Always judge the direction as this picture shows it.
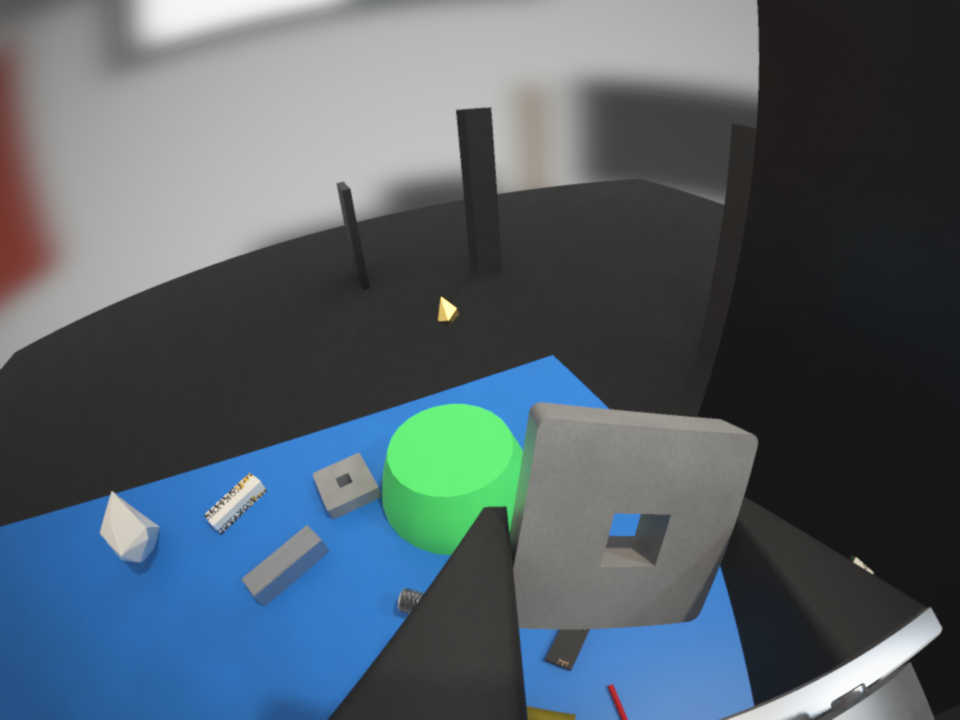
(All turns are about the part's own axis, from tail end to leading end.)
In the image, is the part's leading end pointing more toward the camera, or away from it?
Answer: away
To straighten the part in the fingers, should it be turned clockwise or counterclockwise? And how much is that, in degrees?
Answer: counterclockwise, 8°
